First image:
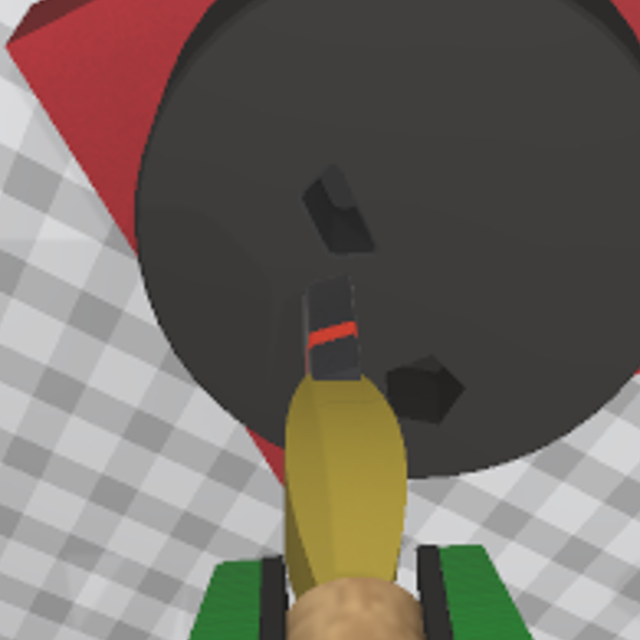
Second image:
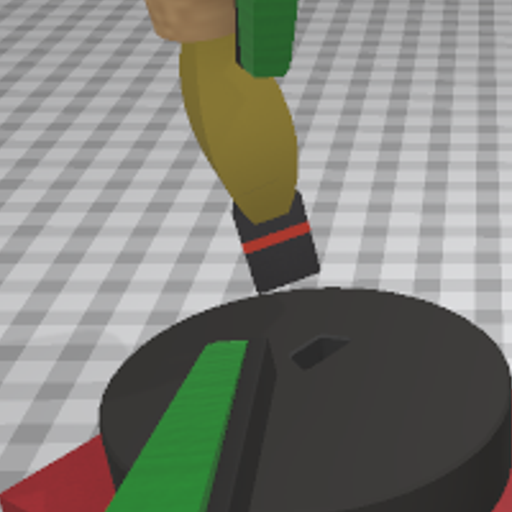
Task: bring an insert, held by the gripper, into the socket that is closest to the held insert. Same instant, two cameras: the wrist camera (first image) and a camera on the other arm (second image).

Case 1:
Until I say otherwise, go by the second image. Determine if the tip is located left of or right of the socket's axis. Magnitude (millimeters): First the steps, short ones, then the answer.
Tip at [285, 276], socket at [317, 349]
Gap along the axis ≈ 17.5 mm
Pushed straight in, it lands at [295, 353]
Its miss has a component of 21.9 px left
Scale that way ≈ 5.12 px/mm
Offset = 21.9 / 5.12 = 4.3 mm
Answer: Left, 4.3 mm

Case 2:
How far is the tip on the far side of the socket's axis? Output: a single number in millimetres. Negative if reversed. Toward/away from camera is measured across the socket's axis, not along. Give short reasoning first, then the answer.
The second image: tip at [285, 276], socket at [317, 349]
The first image: tip at [326, 312], socket at [335, 218]
Let g be the gap along the axis, d the offset away from the second image's camera, and s the offset to the right in the second image
s ≈ -4.3 mm
In the second image it looks 14.5 mm out along the axis: 0.85 g + 0.52 d + 0.01 s = 14.5
In the first image it looks -0.2 mm across the axis (right is positive): -0.97 d + 0.23 s = -0.2
Solving: g = 17.6 mm, d = -0.8 mm
Answer: -0.8

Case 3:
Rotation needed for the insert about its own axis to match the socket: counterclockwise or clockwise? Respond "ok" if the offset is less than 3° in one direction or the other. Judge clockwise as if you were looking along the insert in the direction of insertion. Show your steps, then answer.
Across its tip, its midline runs from [255, 286] to [314, 265]
Matched to the socket, that would run from [264, 293] to [305, 259]
So it's rolled about 28° clockwise
Answer: Counterclockwise

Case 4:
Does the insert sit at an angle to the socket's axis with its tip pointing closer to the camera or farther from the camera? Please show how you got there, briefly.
If it were straight, the insert would be seen about 62° from end-on
It's seen about 54° from end-on
Its rear end leans 62 - 54 = 8° closer to the camera, so its tip points farther from the camera
Answer: Farther

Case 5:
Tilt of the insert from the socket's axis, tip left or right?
Right

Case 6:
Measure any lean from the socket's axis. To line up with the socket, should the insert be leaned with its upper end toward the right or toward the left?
Its upper end should be leaned toward the right.
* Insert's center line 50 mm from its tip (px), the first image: [352, 619]
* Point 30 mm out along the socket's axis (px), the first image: [325, 333]
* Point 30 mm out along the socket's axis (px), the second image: [301, 211]
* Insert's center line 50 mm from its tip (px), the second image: [212, 26]
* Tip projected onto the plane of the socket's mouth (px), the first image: [332, 248]

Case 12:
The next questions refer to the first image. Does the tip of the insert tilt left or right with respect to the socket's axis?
Left

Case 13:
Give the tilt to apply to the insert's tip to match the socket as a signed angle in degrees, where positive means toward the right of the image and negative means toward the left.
+7°
